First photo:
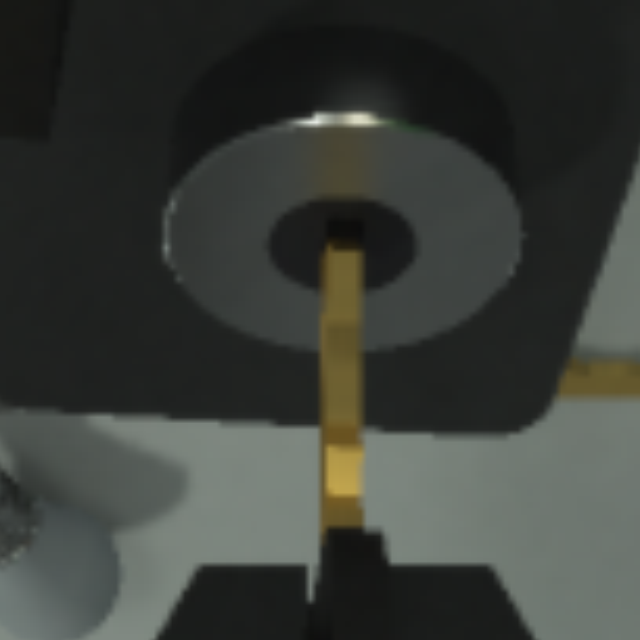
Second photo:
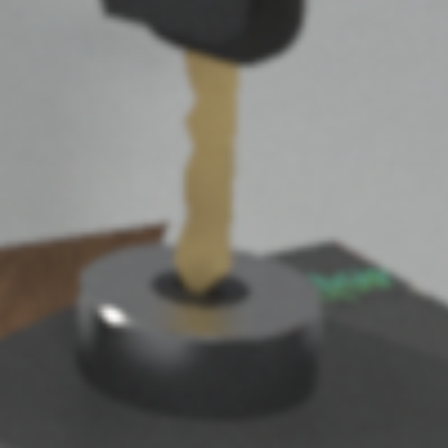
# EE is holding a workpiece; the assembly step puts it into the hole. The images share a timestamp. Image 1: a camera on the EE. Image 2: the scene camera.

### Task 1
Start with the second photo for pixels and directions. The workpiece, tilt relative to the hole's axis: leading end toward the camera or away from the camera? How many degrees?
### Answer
0°
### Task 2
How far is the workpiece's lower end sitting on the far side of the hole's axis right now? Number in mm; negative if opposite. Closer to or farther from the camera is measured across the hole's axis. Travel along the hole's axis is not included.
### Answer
0
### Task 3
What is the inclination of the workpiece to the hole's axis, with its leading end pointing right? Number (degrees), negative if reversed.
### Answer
0
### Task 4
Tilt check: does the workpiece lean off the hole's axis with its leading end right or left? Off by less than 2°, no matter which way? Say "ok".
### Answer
ok
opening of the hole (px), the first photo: (342, 246)
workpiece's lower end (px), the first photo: (341, 248)
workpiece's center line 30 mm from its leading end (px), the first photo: (341, 548)
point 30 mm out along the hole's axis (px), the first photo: (342, 546)
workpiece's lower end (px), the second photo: (200, 287)
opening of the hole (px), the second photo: (200, 288)
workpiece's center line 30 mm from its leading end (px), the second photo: (210, 69)
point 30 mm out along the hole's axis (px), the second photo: (210, 70)
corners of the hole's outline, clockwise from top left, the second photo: (169, 283), (183, 276), (231, 293), (216, 300)
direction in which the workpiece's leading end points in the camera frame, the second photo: [-0.02, 0.98, 0.17]
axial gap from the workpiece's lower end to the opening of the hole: 0 mm
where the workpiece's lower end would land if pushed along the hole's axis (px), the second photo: (199, 288)
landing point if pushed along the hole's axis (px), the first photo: (341, 246)
